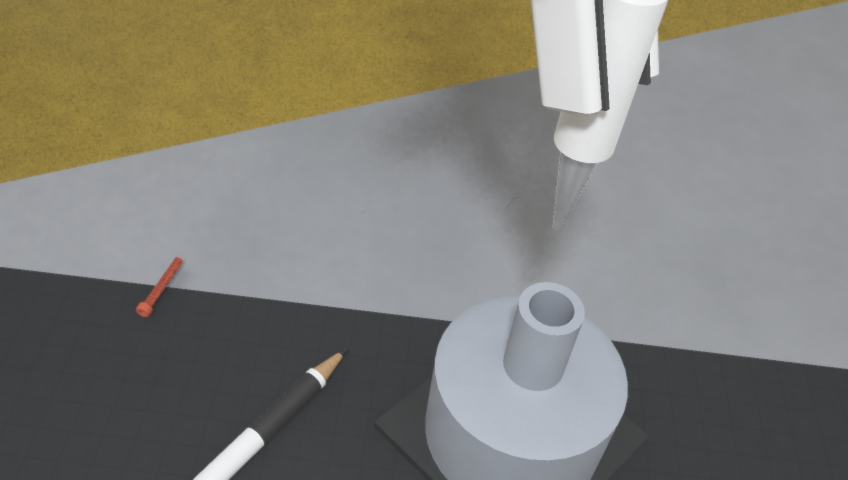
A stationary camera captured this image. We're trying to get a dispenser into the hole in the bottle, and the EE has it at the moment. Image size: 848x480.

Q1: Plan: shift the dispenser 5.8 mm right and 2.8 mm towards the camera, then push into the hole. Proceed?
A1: No. Tilt the dispenser's rear end 2.3 deg towards the camera, pivoting on its tip. Then make that move, and push it straight in.

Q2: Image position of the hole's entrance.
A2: [551, 308]

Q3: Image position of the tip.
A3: [556, 227]

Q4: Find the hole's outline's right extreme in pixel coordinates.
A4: [573, 314]

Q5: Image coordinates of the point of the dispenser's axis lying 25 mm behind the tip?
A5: [577, 163]

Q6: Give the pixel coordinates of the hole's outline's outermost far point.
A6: [556, 291]

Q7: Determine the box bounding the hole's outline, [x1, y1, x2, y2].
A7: [528, 290, 574, 326]

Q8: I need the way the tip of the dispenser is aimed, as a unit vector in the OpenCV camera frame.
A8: [-0.11, 0.69, 0.72]

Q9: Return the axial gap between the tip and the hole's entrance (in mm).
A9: 33.1

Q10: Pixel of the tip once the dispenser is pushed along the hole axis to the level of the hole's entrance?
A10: [536, 296]

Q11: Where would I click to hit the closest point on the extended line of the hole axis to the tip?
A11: [573, 239]

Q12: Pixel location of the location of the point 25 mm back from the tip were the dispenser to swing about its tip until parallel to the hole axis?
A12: [574, 165]
